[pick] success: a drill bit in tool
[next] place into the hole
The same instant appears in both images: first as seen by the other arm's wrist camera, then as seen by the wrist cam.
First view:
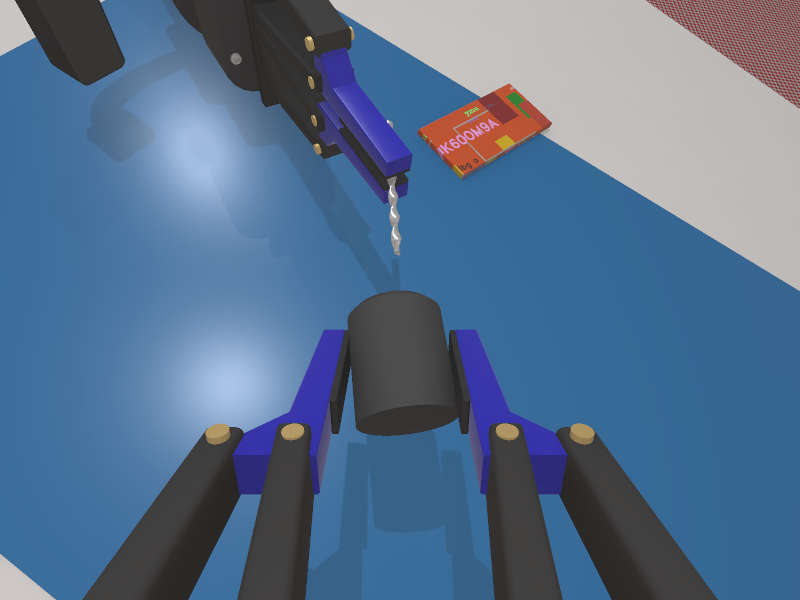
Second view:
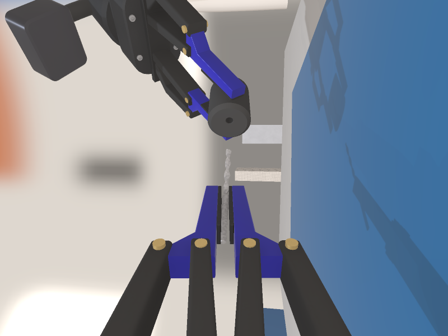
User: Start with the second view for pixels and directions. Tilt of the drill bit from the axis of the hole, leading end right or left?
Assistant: Right
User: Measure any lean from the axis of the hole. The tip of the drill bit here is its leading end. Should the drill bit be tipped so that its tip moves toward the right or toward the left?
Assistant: Its tip should move toward the left.
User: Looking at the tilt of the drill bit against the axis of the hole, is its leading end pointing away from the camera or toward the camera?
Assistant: Toward
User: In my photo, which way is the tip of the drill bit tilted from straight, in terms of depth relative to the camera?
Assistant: Toward the camera
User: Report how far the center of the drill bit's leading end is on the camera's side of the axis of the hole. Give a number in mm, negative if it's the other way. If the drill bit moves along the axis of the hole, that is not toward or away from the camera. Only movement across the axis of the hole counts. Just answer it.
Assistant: -5.9
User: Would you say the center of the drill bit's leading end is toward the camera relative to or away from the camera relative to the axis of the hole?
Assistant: Away
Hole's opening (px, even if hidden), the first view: (386, 311)
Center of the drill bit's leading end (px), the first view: (397, 252)
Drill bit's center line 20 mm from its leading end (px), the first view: (393, 204)
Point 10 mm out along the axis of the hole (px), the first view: (382, 283)
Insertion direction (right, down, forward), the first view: [0.12, 0.87, -0.49]
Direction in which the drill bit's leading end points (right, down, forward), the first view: [0.06, 0.89, -0.46]
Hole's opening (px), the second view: (229, 120)
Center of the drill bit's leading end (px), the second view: (228, 150)
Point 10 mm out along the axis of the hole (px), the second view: (229, 130)
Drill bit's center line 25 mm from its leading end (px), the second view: (226, 184)
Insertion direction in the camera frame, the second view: [0.02, -0.74, 0.67]
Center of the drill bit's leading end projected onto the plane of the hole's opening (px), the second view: (229, 127)
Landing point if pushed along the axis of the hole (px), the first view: (405, 309)
